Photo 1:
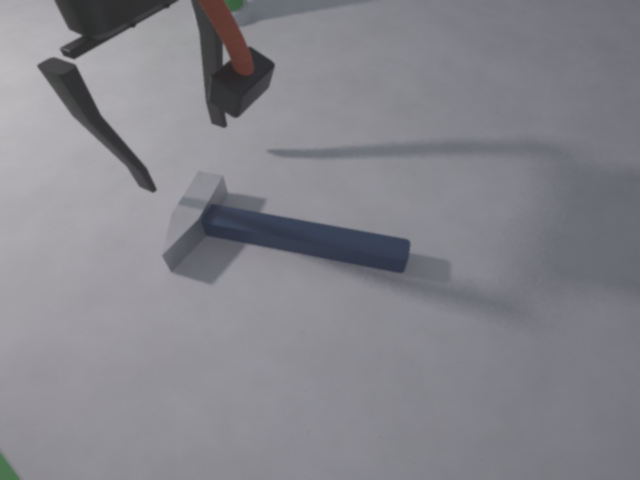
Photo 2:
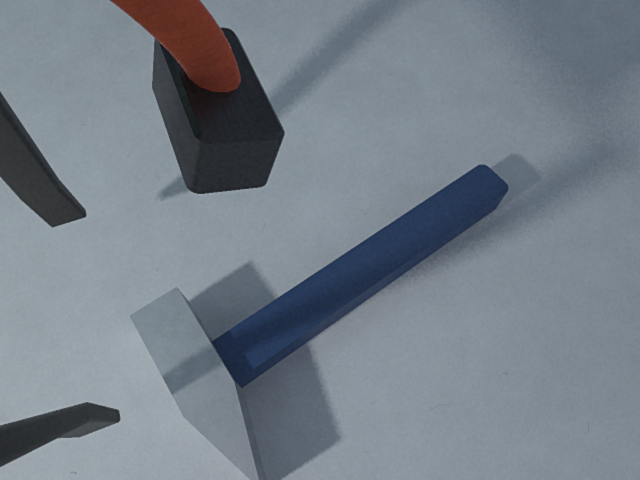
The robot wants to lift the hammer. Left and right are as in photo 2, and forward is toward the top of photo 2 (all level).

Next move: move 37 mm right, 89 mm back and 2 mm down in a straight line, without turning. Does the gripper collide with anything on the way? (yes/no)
no
